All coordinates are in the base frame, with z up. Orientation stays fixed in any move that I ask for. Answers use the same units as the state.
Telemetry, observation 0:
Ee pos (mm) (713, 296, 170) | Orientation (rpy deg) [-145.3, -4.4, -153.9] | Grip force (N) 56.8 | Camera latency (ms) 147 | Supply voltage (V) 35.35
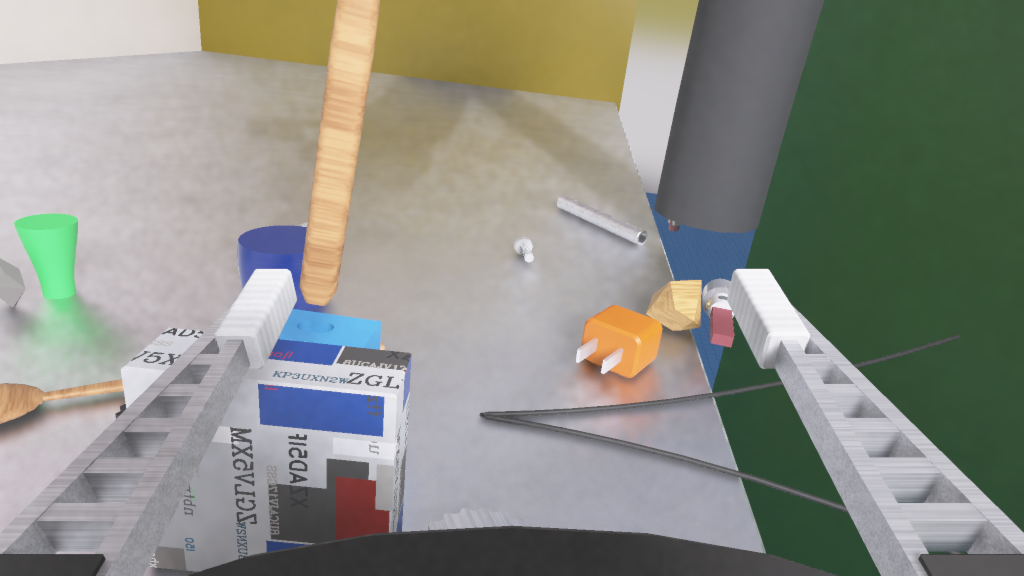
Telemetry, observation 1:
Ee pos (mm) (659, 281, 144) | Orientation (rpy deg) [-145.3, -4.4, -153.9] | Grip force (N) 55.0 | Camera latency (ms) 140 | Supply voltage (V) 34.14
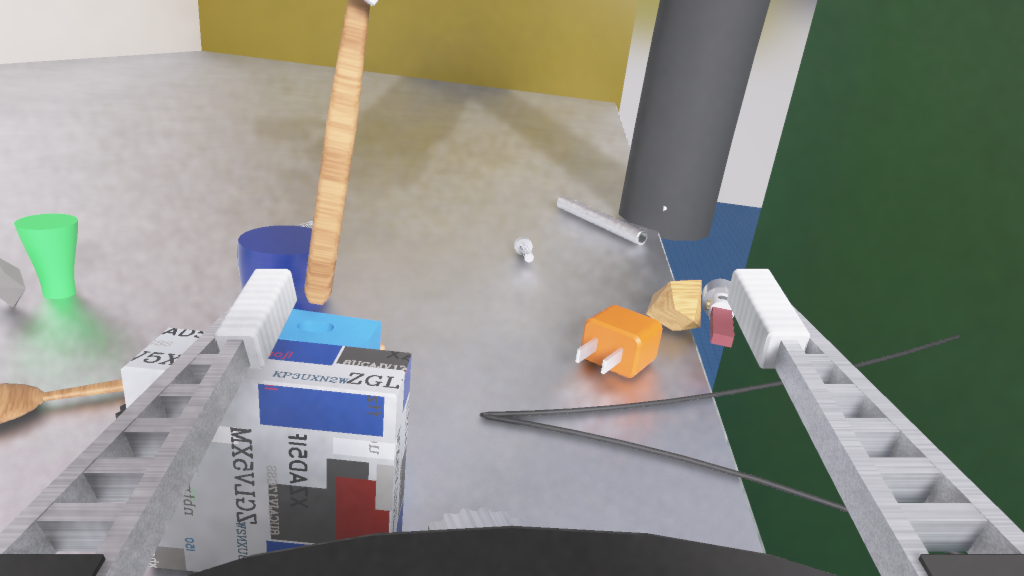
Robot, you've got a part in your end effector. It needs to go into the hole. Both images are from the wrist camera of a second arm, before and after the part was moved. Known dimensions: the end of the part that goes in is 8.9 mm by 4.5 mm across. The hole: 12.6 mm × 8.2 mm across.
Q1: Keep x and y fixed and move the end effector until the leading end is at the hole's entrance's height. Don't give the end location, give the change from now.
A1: (0, 0, -10)
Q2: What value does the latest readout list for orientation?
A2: [-145.3, -4.4, -153.9]
